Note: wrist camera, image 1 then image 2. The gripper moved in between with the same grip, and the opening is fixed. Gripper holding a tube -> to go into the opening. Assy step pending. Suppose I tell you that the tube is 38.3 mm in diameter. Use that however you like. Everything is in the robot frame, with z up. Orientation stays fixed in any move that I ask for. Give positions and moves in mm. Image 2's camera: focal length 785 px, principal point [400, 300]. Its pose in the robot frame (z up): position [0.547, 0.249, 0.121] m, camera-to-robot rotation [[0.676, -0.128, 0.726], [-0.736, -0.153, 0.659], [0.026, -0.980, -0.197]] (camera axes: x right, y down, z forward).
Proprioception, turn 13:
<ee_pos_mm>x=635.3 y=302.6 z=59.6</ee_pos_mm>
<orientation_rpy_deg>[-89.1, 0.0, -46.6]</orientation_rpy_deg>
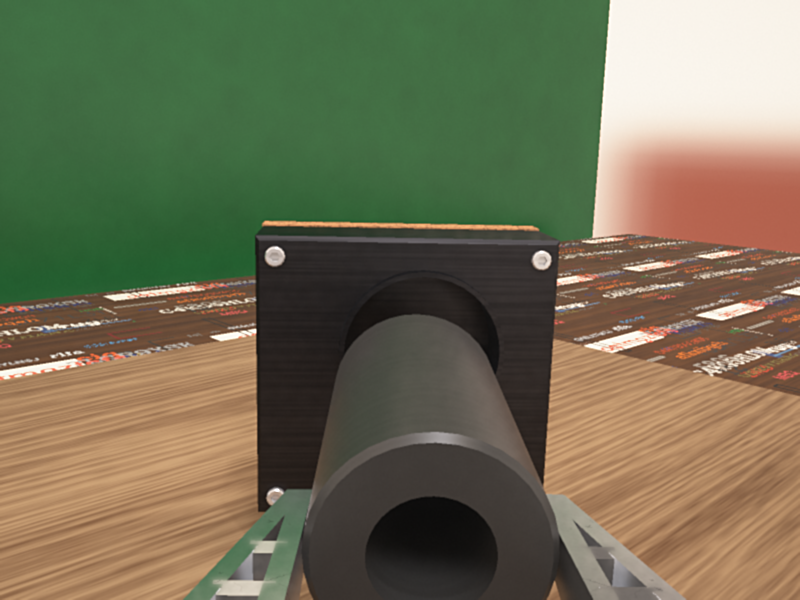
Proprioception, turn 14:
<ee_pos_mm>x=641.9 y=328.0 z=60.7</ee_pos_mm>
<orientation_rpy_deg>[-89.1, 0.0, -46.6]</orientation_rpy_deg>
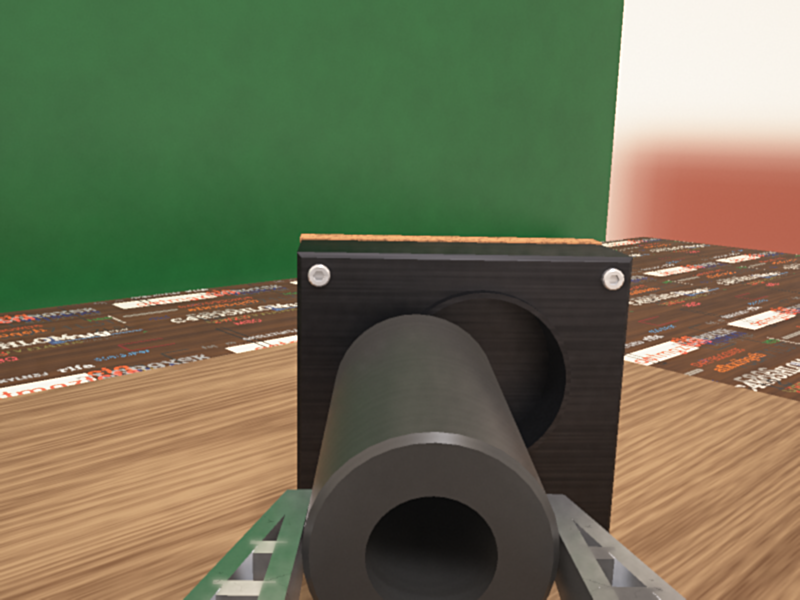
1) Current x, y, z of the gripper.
x=641.9 y=328.0 z=60.7
